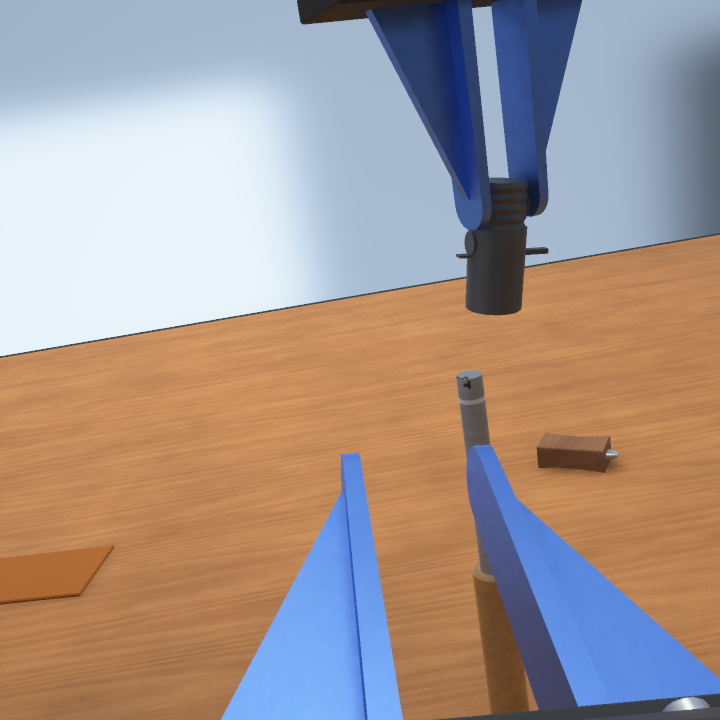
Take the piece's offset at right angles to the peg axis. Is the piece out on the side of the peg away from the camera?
Yes
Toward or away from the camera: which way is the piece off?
Away from the camera
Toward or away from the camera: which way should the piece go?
Toward the camera
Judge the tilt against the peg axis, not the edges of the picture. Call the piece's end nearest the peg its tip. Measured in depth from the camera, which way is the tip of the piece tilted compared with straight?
Away from the camera
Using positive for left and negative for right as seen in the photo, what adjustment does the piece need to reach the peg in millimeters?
+9 mm
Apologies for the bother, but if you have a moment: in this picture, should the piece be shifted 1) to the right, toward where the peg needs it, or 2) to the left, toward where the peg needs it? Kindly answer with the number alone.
2
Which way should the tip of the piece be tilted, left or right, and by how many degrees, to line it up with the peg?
Right, 9 degrees
